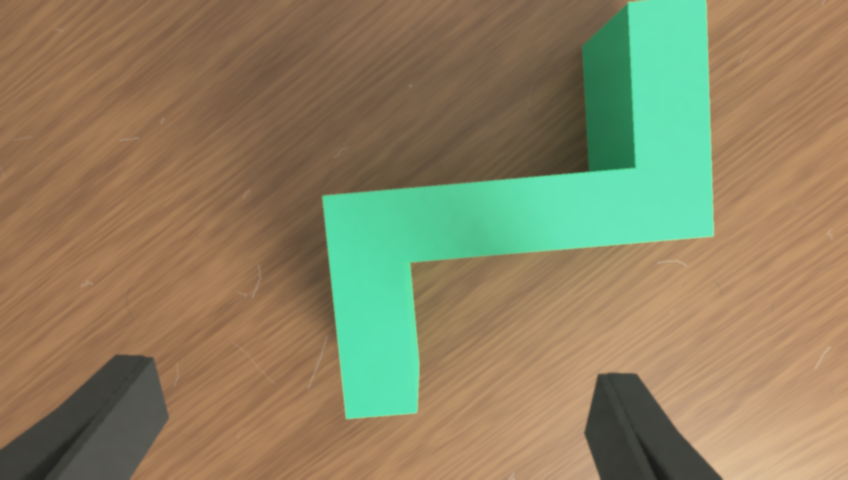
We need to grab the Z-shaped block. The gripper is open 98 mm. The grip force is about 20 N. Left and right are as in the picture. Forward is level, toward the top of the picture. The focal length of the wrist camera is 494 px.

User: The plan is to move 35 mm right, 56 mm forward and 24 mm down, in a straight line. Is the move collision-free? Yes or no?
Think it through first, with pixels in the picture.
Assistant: Path of the gripper's tip: (376, 395) to (516, 154)
Height above the table: 44 mm to 20 mm
After 37 mm, a finger hits the Z-shaped block at (660, 240).
Answer: No
